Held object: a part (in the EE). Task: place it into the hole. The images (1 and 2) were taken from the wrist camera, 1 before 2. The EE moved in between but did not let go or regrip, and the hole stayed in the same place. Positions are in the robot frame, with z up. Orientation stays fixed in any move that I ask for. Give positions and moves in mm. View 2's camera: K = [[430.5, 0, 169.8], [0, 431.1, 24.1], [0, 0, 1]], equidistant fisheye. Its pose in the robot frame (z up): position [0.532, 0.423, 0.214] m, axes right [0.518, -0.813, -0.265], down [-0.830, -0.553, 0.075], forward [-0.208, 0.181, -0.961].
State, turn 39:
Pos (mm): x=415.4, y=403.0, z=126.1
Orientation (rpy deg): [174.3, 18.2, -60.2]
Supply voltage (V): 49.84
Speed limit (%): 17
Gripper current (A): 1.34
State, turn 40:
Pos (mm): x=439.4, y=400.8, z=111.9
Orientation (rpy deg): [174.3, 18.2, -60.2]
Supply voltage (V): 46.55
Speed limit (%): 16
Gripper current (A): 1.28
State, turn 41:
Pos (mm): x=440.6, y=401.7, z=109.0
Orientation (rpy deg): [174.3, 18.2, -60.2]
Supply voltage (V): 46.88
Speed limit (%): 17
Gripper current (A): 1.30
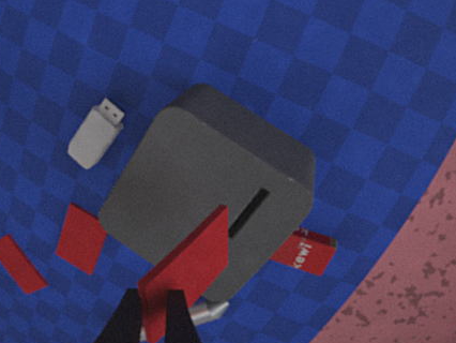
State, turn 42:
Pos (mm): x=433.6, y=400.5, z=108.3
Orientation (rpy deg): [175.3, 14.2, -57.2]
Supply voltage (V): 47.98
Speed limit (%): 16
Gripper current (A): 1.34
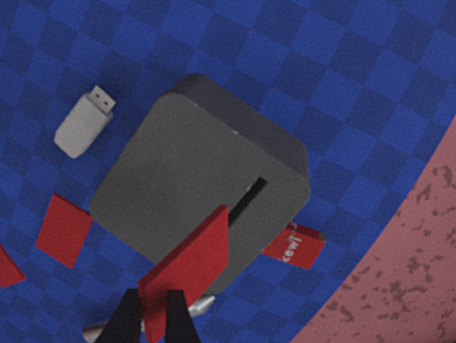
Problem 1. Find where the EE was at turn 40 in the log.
x=439.4, y=400.8, z=111.9
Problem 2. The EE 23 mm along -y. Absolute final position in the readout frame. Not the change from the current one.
x=433.6, y=377.5, z=108.3
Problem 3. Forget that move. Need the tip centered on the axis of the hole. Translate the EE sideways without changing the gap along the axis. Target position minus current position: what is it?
x=3.7, y=-2.5, z=0.0
